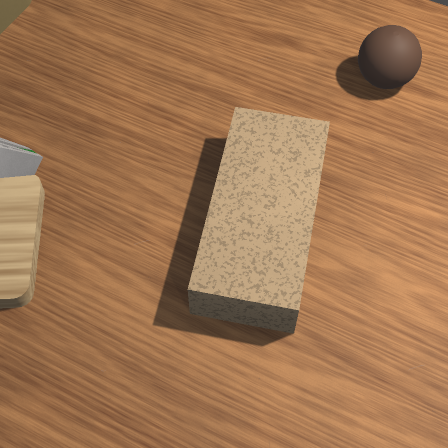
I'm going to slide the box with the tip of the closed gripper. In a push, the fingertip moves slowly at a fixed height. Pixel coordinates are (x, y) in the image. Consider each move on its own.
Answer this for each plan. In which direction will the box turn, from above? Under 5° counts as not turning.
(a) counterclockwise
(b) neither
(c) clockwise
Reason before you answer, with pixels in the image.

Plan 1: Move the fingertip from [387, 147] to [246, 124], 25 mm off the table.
Center of mass: [262, 213]
Looking along the push, its line passes 73 mm right of the center of mass.
Pushing on the right turns it counterclockwise.
Answer: a

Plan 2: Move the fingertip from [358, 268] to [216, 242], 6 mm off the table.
Center of mass: [262, 213]
Looking along the push, its line passes 23 mm left of the center of mass.
Pushing on the left turns it clockwise.
Answer: c

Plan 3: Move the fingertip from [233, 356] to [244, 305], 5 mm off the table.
Center of mass: [262, 213]
The line of the push goes through the center of mass.
That leaves almost no lever to turn it.
Answer: b

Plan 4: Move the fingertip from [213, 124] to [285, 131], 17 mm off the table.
Center of mass: [262, 213]
Looking along the push, its line passes 78 mm left of the center of mass.
Pushing on the left turns it clockwise.
Answer: c

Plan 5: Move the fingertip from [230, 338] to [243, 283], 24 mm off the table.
Center of mass: [262, 213]
Looking along the push, its line passes 1 mm left of the center of mass.
That leaves almost no lever to turn it.
Answer: b
